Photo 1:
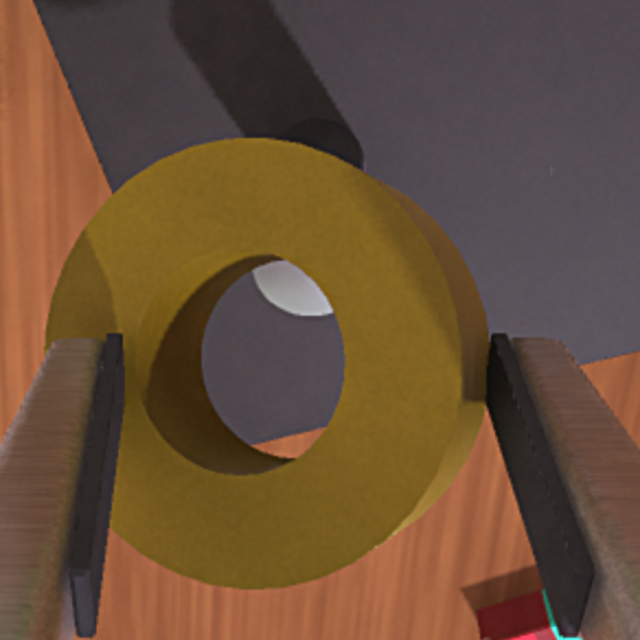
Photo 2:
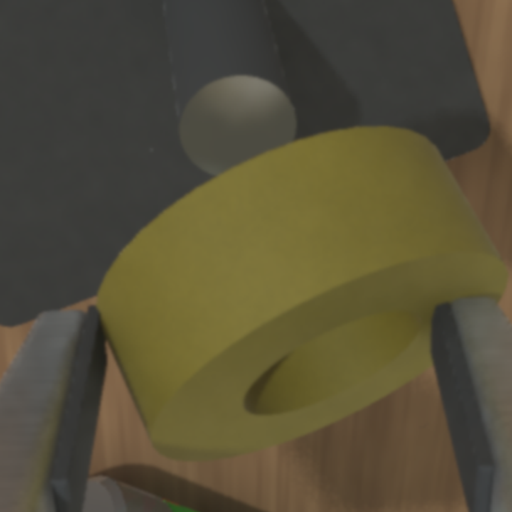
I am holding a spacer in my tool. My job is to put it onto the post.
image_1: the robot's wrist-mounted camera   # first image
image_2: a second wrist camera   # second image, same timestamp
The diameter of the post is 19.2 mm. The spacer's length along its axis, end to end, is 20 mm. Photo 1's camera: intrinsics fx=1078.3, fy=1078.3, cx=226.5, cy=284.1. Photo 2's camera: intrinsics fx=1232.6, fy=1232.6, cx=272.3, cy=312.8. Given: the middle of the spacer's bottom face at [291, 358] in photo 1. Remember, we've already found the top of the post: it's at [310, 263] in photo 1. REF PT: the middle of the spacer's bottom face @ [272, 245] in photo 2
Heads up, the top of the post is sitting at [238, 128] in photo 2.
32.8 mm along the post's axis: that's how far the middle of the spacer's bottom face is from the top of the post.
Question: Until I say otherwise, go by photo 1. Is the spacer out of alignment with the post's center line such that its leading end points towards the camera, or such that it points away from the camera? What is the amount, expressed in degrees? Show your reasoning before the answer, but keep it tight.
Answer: Leading end at [291, 358]
20 mm back along its center line: [236, 361]
If it were straight, that would be at [284, 438]
The difference has a component of 59.3 px towards the camera
At about 7.16 px/mm, that's 59.3 / 7.16 = 8.3 mm
Its back end leans asin(8.3 / 20) = 25° that way, so its leading end points away from the camera
So: Away, 25 degrees
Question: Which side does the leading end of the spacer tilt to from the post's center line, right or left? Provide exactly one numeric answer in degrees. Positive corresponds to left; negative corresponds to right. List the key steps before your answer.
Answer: Leading end at [291, 358]
20 mm back along its center line: [236, 361]
If it were straight, that would be at [284, 438]
The difference has a component of 54.1 px left
At about 8.32 px/mm, that's 54.1 / 8.32 = 6.5 mm
Its back end leans asin(6.5 / 20) = 19° that way, so its leading end points right
So: -19
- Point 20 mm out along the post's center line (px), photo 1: [305, 318]
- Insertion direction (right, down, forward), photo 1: [0.10, -0.42, 0.90]
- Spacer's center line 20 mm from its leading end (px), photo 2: [332, 364]
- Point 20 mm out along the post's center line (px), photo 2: [251, 196]
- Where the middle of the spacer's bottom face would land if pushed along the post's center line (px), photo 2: [247, 128]
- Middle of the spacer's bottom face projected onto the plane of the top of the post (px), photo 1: [300, 262]
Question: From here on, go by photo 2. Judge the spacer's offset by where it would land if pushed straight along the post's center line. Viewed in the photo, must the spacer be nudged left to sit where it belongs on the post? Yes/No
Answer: Yes
